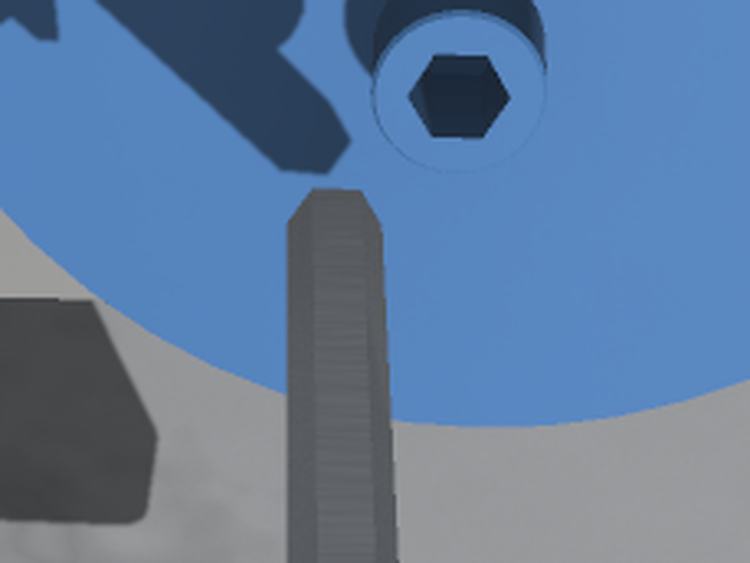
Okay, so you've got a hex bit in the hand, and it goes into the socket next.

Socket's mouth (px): [458, 97]
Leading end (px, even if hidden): [334, 220]
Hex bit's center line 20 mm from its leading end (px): [338, 357]
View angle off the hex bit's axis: 37.1 degrees
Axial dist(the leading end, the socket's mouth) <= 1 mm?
Yes
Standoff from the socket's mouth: 0.4 mm
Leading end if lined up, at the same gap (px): [458, 99]
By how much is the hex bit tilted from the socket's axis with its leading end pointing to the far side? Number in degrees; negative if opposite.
-2.8
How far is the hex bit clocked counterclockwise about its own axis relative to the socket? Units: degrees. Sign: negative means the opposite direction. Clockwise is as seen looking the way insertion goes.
-3.5
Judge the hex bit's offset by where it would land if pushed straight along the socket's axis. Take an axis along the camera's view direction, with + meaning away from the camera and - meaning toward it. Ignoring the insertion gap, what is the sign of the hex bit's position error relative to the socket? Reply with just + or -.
+
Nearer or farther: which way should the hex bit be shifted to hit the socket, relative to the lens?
Nearer
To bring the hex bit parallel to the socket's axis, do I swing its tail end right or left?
Left
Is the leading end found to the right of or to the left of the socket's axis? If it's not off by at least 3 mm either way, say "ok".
Left
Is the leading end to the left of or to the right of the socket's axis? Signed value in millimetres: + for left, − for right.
11.5
